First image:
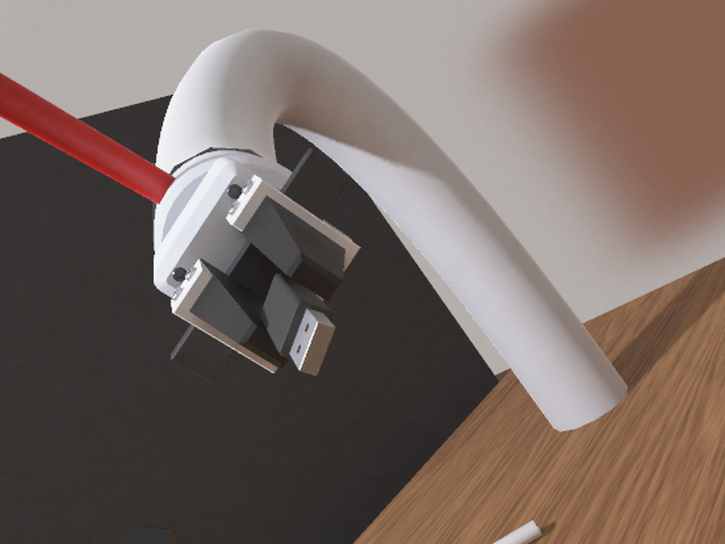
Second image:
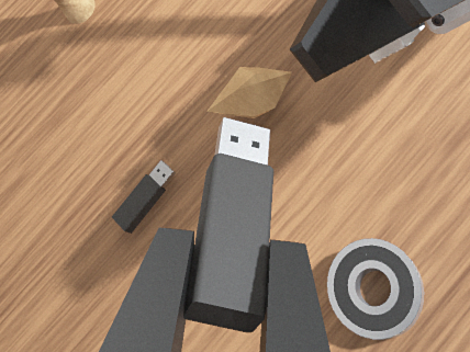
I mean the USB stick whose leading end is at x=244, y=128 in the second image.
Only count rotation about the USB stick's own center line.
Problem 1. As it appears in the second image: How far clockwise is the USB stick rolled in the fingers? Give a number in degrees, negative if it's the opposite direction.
14

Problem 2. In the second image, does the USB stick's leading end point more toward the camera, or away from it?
away

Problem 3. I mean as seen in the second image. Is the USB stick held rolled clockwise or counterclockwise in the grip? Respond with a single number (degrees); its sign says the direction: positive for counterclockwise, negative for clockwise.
-14

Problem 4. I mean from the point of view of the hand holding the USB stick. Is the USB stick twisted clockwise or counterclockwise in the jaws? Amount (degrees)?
14 degrees clockwise

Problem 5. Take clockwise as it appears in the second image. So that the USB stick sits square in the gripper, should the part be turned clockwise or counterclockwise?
counterclockwise
